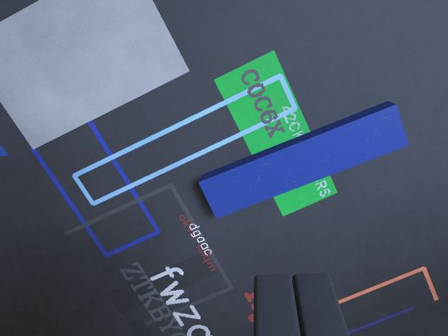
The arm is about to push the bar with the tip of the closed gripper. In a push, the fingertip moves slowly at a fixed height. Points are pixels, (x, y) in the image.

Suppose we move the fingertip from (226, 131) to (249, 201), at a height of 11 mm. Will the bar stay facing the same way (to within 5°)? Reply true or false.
false
